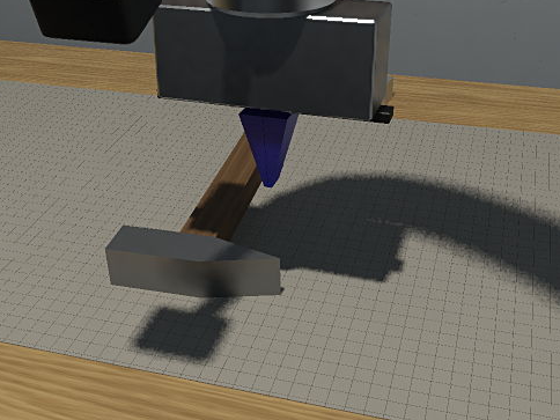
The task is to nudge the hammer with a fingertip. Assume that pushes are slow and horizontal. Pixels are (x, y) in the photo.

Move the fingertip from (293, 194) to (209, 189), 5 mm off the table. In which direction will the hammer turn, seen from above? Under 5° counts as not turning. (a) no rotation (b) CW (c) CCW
c

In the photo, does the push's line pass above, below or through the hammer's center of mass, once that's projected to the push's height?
Above it

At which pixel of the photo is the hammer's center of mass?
(185, 255)

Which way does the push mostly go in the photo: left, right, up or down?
left
